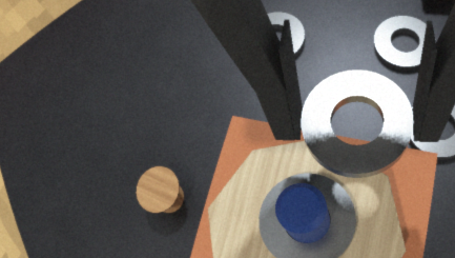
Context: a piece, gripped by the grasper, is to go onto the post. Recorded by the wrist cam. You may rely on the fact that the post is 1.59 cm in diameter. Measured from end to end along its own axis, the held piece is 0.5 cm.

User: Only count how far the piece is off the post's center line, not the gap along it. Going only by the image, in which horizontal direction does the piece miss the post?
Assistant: Rightward
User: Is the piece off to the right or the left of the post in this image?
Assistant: The right
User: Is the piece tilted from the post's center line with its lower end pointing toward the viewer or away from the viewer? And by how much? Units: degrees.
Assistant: 0°
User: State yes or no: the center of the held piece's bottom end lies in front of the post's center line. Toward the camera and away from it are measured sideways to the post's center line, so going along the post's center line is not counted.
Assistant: no
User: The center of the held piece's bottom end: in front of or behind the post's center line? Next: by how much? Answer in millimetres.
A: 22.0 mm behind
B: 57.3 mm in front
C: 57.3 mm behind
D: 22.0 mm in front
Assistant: A
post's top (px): (300, 206)
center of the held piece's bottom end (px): (357, 125)
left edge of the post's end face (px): (280, 209)
